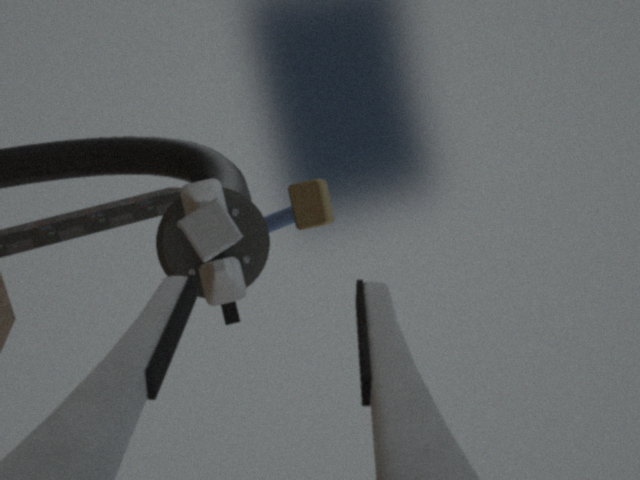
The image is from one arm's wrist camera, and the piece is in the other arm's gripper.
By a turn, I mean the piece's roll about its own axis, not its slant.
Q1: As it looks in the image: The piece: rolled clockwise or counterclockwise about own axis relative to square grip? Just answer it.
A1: counterclockwise
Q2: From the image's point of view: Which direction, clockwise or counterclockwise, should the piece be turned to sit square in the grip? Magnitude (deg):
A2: 19.6° clockwise
